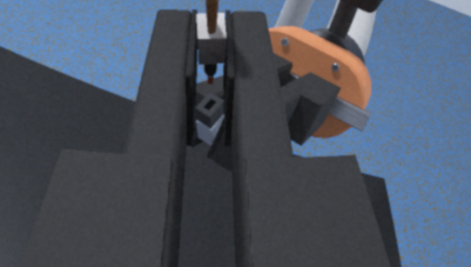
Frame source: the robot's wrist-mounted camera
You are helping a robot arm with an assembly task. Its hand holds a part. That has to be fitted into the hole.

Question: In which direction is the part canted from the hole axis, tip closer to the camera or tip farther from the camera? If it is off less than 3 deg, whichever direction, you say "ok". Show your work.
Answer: If it were straight, the part would be seen about 35° from end-on
It's seen about 30° from end-on
Its tail end leans 35 - 30 = 5° closer to the camera, so its tip points farther from the camera
Answer: farther
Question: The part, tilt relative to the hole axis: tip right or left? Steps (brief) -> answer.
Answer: Tip at (210, 79)
30 mm back along its center line: (211, 24)
If it were straight, that would be at (206, 17)
The difference has a component of 4.5 px right
At about 3.65 px/mm, that's 4.5 / 3.65 = 1.2 mm
Its tail end leans asin(1.2 / 30) = 2° that way, so its tip points left
Answer: left
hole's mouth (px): (209, 104)
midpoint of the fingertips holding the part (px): (210, 42)
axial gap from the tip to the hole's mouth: 12.8 mm
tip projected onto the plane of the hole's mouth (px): (211, 99)
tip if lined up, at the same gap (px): (208, 84)
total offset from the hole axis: 2.0 mm
